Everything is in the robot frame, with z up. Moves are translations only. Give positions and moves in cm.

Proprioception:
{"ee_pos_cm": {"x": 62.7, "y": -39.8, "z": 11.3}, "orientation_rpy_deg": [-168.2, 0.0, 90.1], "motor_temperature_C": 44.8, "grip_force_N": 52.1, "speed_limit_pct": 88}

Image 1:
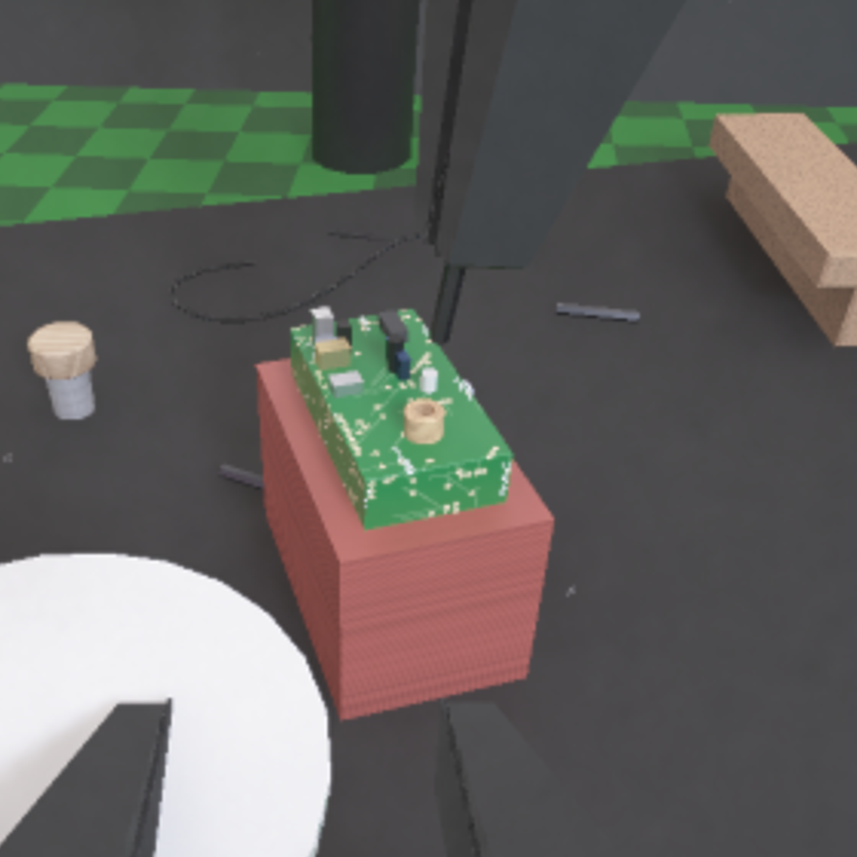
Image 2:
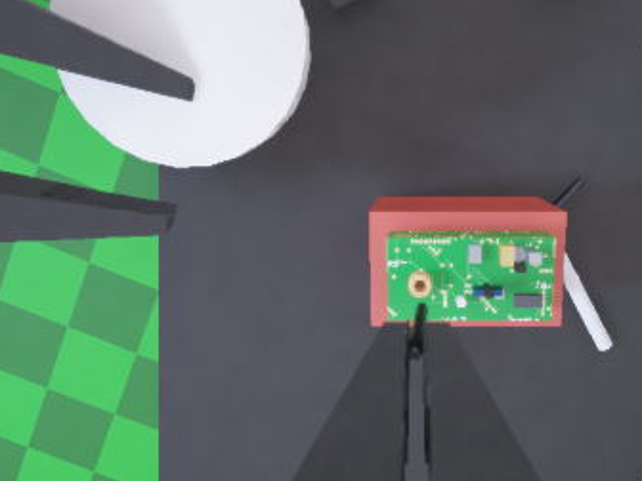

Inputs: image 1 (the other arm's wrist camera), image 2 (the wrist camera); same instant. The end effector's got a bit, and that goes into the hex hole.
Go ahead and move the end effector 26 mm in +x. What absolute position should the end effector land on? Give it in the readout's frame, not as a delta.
{"x": 65.3, "y": -39.8, "z": 11.3}
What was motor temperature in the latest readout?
44.8 C
